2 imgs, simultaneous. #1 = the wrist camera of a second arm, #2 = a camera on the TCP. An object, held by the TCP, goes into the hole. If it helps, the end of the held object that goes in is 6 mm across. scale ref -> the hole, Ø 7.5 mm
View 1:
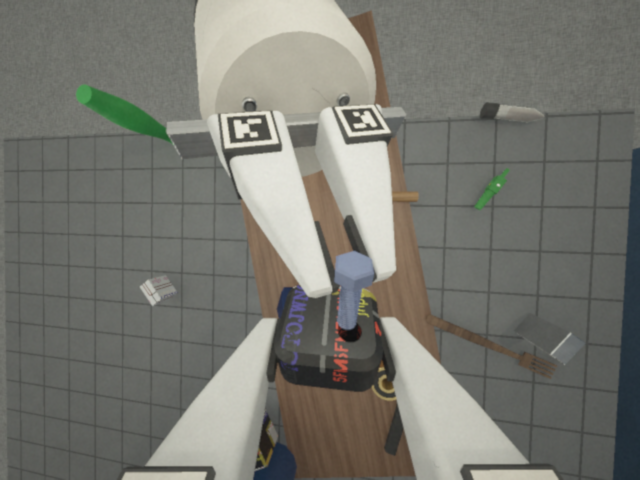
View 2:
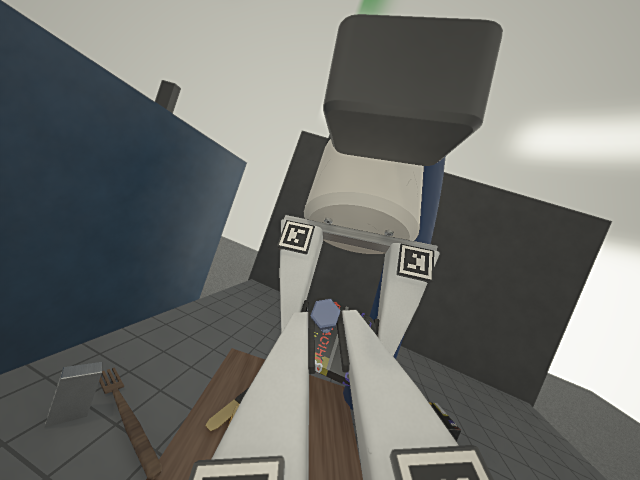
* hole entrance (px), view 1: (349, 330)
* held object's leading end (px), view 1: (346, 321)
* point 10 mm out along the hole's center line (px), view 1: (351, 310)
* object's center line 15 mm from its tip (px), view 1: (351, 288)
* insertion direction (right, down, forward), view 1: [0.02, 0.82, 0.57]
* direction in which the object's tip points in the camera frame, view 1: [-0.01, 0.83, 0.56]
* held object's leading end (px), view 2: (326, 326)
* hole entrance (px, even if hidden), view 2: (325, 320)
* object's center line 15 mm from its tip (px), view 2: (325, 318)
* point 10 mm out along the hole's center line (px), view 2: (326, 315)
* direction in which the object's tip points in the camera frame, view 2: [0.03, 0.55, 0.83]
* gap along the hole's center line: 1.4 mm
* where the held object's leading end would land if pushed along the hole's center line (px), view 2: (325, 326)
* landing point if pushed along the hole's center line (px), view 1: (346, 323)

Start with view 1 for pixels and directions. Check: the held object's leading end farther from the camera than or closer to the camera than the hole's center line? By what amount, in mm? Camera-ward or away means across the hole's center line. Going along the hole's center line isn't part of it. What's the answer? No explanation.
2.2 mm farther

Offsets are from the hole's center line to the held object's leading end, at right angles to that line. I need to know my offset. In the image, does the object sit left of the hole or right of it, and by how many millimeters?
Left of it, 1.2 mm

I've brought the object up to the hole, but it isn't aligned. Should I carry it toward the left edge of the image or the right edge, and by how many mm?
The right edge, 1.2 mm

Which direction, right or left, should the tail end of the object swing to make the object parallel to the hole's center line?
left

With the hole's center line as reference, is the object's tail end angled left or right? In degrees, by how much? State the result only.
1.8° right
